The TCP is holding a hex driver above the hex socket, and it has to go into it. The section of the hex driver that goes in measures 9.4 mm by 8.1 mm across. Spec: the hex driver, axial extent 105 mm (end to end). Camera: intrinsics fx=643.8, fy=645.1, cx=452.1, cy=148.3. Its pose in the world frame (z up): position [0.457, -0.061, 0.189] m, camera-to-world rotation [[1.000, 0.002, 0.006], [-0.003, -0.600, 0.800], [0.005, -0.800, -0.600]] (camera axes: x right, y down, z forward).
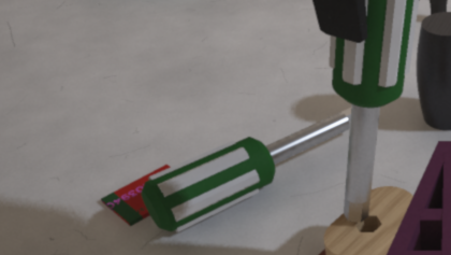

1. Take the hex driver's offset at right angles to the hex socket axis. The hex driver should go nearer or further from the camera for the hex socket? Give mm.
Nearer, 3.4 mm.
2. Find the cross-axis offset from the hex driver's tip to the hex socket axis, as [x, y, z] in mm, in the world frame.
[4.7, -2.6, 0.0]
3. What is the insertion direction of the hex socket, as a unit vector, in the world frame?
[0.00, 0.00, -1.00]
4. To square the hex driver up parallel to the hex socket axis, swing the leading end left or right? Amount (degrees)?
right, 8.8°
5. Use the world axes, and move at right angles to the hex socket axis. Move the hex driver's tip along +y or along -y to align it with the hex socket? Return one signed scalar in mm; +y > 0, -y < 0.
-2.6
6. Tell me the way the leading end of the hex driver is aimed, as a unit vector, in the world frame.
[-0.15, -0.03, -0.99]
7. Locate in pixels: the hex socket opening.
(368, 223)
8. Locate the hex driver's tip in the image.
(355, 215)
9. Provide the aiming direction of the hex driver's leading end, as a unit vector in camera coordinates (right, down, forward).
[-0.15, 0.81, 0.57]
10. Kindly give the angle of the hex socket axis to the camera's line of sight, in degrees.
46.9°
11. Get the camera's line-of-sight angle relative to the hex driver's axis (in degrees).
48.3°
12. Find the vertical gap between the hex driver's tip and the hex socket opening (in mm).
1.6 mm
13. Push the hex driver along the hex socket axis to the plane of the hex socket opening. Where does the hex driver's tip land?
(356, 218)
